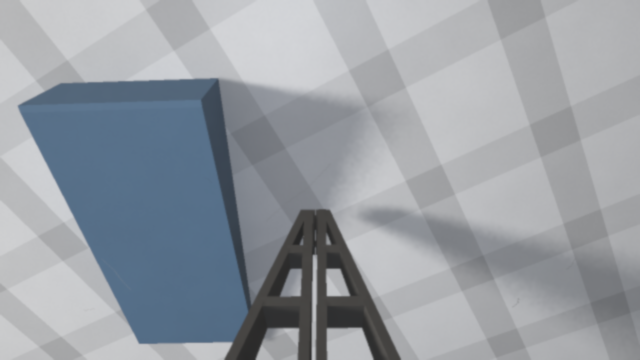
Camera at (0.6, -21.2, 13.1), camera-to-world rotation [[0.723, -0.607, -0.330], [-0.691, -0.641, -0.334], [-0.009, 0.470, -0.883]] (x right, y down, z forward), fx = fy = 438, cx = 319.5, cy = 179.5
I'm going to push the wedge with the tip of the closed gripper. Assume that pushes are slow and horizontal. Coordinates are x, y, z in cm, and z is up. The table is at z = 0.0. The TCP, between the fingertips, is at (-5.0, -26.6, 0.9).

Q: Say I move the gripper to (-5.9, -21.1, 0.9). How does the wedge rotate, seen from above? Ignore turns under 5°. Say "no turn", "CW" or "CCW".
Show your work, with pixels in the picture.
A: The push goes from (315, 214) to (162, 115).
In the picture, it goes mostly left.
The center of mass is at (159, 207).
The push's line passes above the center of mass.
Pushing left, above the center of mass, turns it counterclockwise.
Answer: CCW

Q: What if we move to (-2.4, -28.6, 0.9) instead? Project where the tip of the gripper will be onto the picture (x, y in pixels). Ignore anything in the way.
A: (415, 207)
